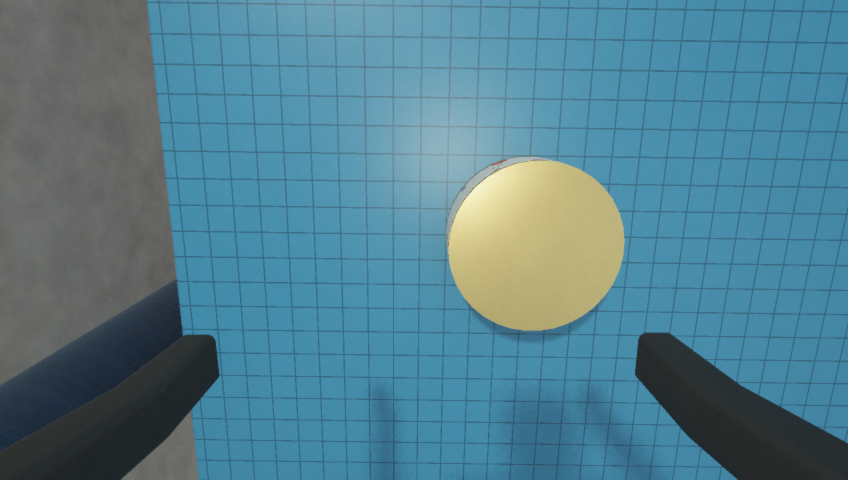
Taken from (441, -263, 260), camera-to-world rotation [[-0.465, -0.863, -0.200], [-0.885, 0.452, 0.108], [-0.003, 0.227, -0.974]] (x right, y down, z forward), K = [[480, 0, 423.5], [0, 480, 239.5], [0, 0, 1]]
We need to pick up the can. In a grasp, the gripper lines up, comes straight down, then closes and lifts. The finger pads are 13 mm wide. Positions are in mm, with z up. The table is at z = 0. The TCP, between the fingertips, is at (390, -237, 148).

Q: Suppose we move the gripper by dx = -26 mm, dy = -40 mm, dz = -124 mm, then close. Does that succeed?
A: Yes.

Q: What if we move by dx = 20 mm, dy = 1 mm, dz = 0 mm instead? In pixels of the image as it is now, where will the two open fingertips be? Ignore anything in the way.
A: (168, 293) and (600, 291)

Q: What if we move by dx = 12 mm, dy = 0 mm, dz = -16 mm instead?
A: (218, 297) and (596, 296)

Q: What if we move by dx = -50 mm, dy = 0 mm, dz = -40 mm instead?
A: (341, 419) and (640, 418)

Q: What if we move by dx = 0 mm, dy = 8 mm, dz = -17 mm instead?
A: (218, 342) and (584, 340)

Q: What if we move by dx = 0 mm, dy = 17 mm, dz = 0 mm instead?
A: (161, 386) and (573, 384)

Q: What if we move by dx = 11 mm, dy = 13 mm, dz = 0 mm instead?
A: (150, 344) and (571, 342)

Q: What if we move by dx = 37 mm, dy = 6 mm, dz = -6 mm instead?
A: (127, 239) and (548, 237)

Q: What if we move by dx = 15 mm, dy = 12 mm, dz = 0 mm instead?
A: (143, 330) and (568, 328)
